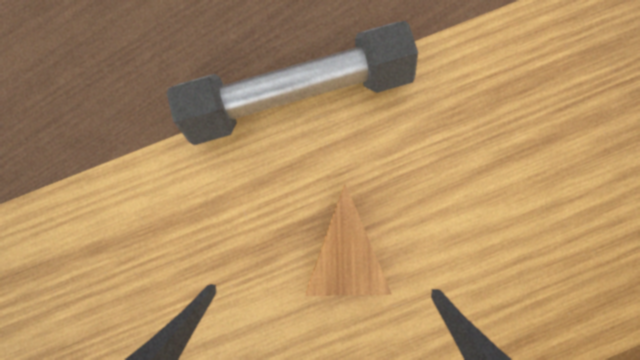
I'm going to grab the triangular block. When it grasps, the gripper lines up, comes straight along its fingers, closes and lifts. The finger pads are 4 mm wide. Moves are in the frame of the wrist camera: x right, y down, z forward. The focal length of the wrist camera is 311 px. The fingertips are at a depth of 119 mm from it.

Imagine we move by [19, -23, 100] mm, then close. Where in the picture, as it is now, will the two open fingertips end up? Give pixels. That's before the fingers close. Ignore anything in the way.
[290, 206] and [406, 208]

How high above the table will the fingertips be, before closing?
12 mm

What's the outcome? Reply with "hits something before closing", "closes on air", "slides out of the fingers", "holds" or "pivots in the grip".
holds
